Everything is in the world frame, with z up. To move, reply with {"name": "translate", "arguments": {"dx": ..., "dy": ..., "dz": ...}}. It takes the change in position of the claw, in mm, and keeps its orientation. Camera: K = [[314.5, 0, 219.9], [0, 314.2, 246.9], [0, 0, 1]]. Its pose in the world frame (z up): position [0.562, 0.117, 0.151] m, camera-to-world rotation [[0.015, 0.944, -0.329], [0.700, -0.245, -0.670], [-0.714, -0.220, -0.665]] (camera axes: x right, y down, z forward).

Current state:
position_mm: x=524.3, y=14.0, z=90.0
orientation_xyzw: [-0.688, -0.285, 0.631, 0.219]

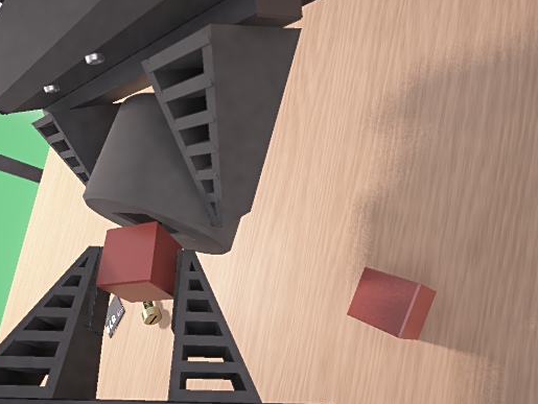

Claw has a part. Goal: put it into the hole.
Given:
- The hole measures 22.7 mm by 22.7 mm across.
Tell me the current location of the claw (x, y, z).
x=524.3, y=14.0, z=90.0
